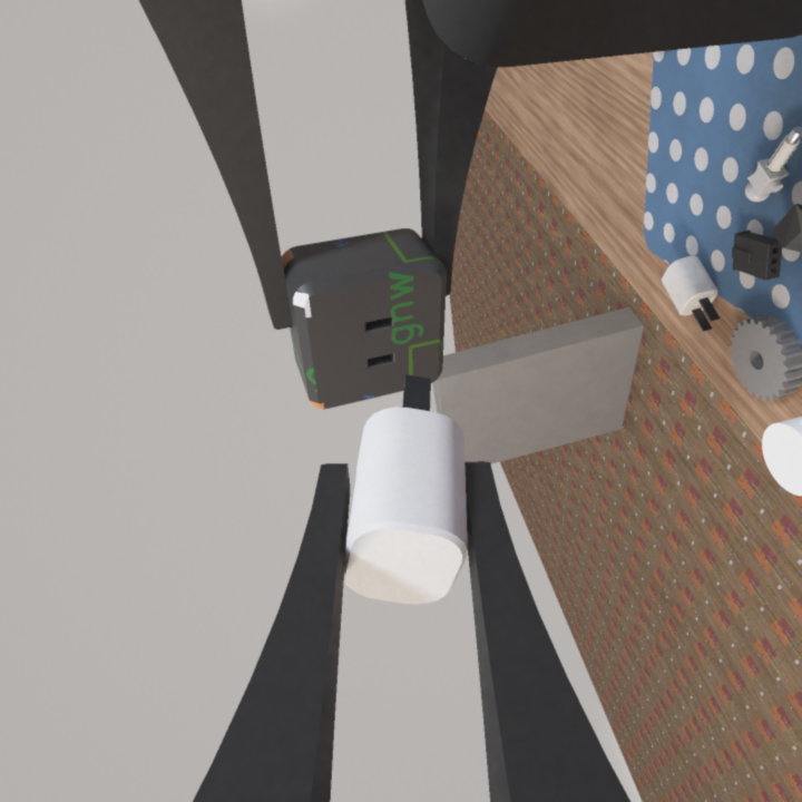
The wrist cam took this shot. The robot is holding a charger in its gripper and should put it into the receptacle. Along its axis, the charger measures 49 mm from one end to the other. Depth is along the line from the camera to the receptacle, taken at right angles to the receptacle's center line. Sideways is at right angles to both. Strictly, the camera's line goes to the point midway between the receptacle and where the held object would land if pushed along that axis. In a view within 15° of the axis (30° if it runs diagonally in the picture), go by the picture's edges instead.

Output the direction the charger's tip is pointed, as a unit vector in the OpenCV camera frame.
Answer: [0.06, -0.68, 0.73]

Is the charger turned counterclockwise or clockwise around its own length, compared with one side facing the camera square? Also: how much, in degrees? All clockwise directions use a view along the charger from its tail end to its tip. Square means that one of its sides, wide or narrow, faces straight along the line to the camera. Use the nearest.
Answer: 8.0 degrees clockwise

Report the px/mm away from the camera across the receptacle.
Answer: 2.7

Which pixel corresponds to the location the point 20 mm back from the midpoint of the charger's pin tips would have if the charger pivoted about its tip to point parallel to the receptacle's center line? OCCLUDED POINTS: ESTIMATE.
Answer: [442, 451]

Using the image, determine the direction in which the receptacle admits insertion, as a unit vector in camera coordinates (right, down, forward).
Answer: [-0.32, -0.63, 0.71]

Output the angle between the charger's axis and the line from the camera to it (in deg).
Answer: 42.3

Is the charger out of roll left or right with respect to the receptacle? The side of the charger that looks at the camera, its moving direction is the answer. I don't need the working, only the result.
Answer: right

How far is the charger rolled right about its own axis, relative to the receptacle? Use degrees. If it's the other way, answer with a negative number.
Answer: 10.6

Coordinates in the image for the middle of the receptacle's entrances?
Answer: [380, 343]

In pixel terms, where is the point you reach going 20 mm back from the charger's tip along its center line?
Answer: [409, 456]

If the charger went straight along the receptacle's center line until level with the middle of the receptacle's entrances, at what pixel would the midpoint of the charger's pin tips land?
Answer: [380, 337]

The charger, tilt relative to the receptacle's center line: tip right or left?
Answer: right

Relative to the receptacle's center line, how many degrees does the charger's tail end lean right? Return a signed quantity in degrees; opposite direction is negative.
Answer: -21.1

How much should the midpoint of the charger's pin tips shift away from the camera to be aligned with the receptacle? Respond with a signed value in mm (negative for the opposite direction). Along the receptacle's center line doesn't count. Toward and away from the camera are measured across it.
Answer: 1.8

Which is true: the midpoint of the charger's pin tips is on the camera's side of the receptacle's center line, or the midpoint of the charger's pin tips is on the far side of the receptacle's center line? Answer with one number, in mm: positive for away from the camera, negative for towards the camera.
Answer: -1.8

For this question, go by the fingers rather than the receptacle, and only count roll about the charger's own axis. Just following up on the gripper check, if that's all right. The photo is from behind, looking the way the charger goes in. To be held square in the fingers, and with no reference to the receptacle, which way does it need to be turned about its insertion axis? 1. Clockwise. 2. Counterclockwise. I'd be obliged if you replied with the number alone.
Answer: 2

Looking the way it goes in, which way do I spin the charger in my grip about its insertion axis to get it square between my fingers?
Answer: Counterclockwise

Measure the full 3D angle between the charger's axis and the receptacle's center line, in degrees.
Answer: 22.3
